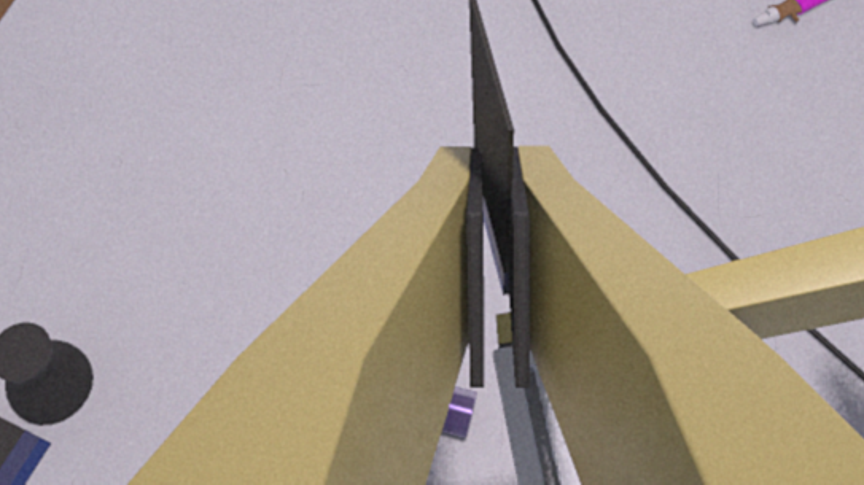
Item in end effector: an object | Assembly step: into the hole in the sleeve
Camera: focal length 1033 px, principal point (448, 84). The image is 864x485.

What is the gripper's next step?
Tilt the object's back end 3° to the left, pivoting on its tip. Roll it 2° clockwise, as seen from its back end. Move the object 4 mm to the right and 33 mm toward the viewer. Then guide it straight in.
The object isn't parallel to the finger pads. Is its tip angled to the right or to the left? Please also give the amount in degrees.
0°
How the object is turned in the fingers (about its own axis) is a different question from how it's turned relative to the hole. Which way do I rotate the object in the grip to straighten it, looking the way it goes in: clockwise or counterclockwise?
clockwise
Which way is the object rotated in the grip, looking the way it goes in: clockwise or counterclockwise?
counterclockwise
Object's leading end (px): (491, 236)
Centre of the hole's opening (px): (542, 438)
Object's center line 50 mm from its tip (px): (490, 83)
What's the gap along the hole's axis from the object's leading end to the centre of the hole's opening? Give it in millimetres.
Unclear from nearly end-on: about 0 to 15 mm. A side view would settle it.
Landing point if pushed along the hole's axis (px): (491, 240)
